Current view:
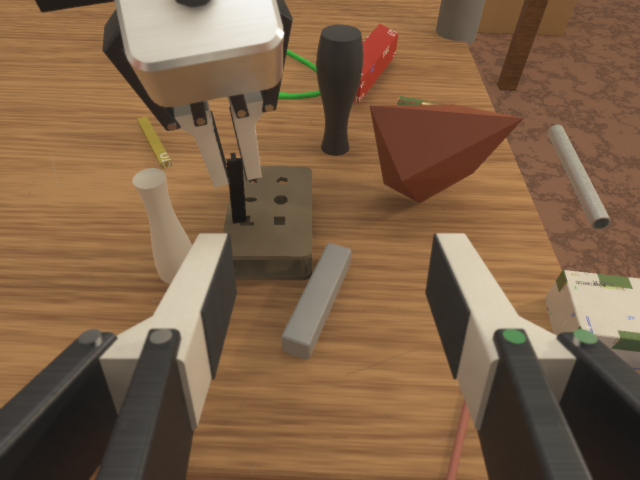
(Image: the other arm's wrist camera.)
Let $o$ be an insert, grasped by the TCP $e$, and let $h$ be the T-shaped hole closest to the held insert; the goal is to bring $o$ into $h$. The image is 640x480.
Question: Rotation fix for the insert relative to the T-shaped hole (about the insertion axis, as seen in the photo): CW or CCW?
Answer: CW

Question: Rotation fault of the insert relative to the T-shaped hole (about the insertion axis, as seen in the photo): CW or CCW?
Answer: CCW

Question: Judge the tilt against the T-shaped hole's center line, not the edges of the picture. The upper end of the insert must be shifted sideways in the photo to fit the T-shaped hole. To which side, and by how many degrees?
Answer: Left, 3°

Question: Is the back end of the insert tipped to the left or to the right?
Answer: right

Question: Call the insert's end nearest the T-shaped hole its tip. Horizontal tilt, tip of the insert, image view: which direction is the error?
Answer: Left

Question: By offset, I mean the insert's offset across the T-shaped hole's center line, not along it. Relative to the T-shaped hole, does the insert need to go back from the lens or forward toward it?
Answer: Forward toward the lens, 2.7 mm.

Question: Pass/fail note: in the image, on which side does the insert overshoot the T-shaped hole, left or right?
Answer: Left

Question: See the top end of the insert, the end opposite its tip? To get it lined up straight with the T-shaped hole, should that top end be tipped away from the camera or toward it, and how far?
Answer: Toward the camera, 3 degrees.
